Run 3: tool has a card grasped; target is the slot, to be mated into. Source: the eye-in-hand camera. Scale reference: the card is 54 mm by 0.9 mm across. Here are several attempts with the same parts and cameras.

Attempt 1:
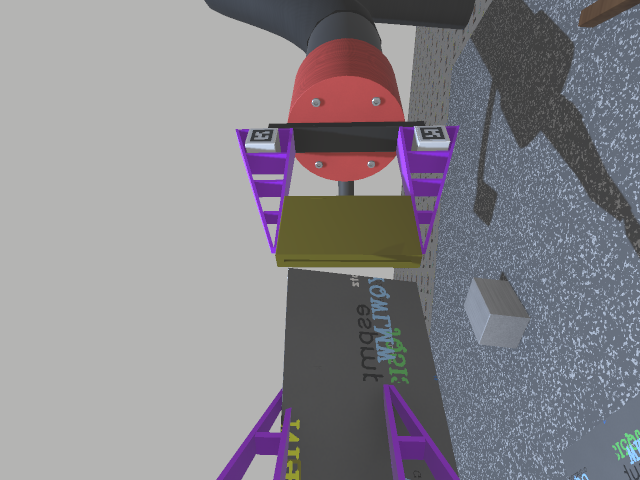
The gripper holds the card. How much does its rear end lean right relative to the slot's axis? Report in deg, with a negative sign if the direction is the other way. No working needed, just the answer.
3

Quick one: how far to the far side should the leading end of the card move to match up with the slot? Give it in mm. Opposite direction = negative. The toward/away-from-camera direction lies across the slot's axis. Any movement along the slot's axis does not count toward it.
2.2
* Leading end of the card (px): [354, 275]
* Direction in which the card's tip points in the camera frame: [-0.02, -0.77, 0.64]
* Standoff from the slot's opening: 9.3 mm

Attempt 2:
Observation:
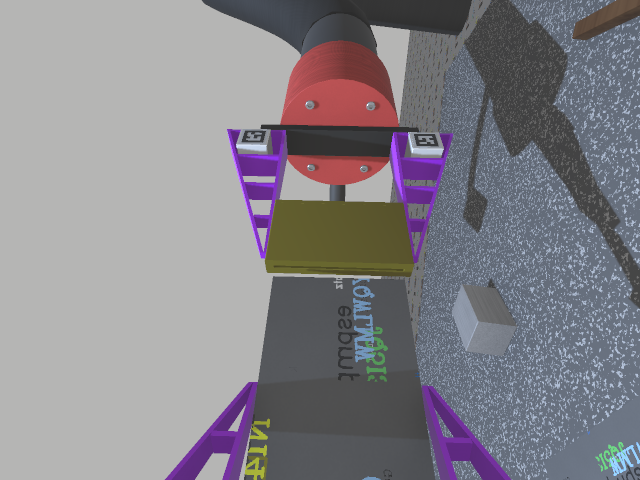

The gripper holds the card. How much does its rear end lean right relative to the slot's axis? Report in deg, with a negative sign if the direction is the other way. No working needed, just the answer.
0

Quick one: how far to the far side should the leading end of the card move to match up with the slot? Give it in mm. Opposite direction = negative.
0.0
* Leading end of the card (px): [338, 278]
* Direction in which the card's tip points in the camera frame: [0.03, -0.74, 0.67]
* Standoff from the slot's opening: 5.0 mm

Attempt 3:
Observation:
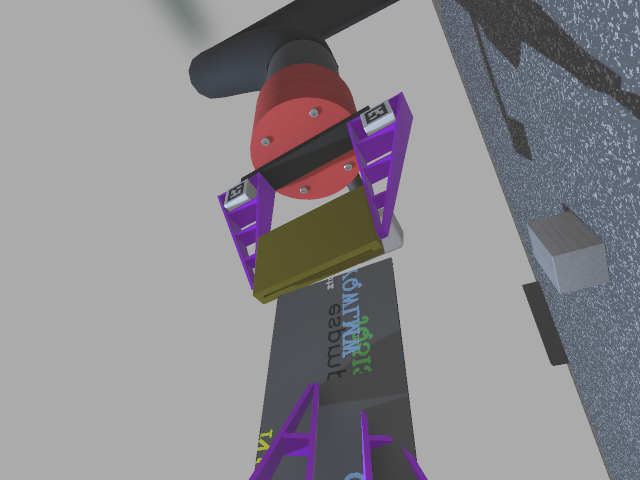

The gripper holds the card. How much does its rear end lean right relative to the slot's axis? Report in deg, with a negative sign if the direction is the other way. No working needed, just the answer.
-6

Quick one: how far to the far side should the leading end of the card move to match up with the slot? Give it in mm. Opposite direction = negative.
4.1
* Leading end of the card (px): [330, 278]
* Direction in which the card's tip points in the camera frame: [0.04, -0.74, 0.67]
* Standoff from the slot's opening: 6.0 mm

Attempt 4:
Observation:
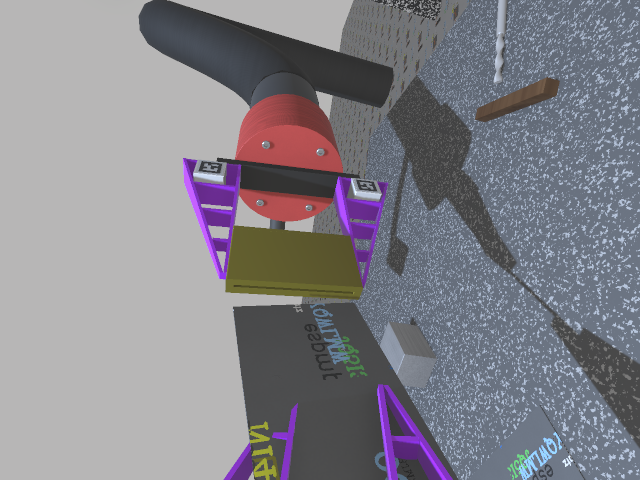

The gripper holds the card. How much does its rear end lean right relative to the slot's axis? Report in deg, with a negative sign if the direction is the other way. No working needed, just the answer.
11

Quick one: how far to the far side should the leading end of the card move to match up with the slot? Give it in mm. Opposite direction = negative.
0.0
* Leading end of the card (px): [296, 304]
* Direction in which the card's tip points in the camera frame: [-0.28, -0.46, 0.85]
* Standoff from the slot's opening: 8.8 mm

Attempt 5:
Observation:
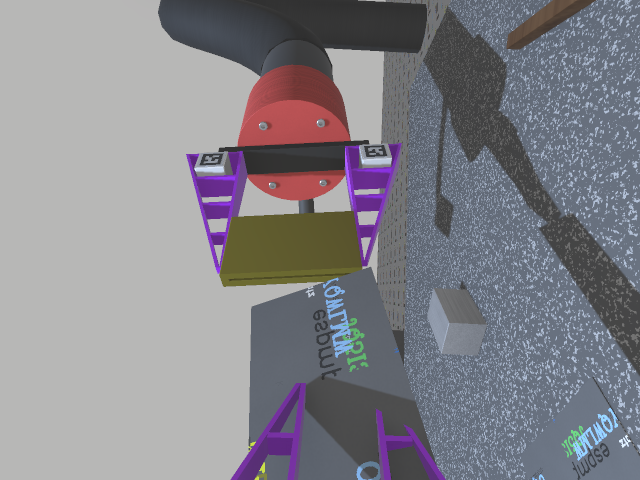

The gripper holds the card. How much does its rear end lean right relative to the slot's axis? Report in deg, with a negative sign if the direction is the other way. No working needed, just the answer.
5

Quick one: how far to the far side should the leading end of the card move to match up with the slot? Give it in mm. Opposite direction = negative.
1.7
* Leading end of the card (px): [310, 287]
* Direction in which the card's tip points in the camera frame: [-0.13, -0.64, 0.76]
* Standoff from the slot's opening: 6.9 mm

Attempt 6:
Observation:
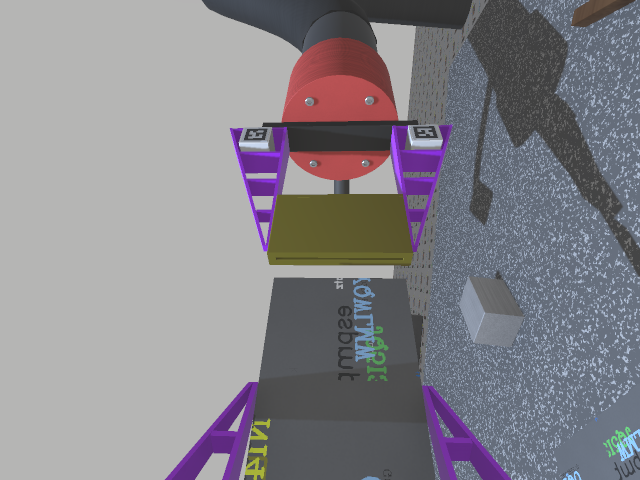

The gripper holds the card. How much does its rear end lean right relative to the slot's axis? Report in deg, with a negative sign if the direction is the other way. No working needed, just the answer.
0

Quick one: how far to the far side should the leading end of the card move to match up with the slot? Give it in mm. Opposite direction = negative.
0.0
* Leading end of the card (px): [339, 278]
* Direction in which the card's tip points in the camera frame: [0.04, -0.74, 0.67]
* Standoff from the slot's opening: 10.2 mm

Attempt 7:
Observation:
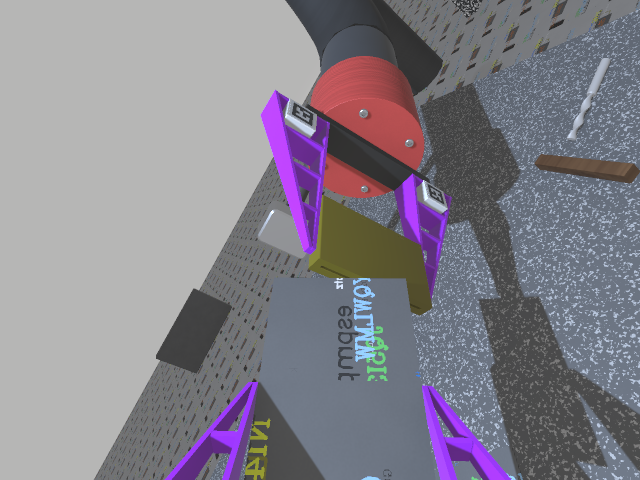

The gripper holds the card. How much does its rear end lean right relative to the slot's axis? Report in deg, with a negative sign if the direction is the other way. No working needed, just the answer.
0

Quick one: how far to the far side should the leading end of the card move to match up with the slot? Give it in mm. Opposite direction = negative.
10.7
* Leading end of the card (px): [339, 278]
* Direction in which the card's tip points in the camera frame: [0.04, -0.74, 0.67]
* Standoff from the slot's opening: 1.5 mm

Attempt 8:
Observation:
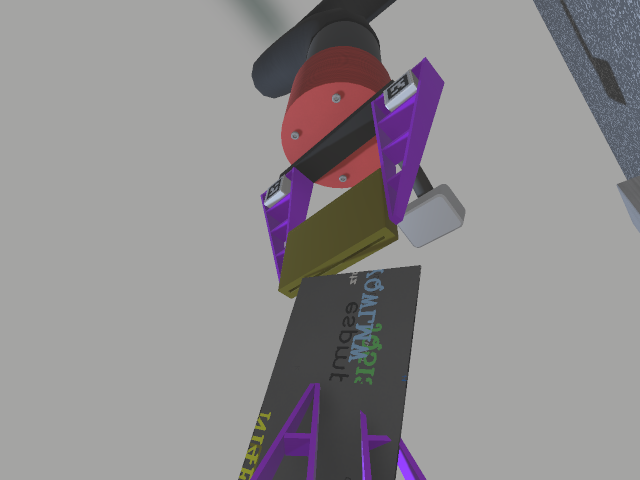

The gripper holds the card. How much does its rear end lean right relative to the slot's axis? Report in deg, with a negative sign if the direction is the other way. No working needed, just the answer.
-11

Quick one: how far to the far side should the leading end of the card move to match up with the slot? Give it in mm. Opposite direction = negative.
5.5
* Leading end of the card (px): [355, 272]
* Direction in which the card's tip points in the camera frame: [0.25, -0.81, 0.54]
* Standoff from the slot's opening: 7.0 mm
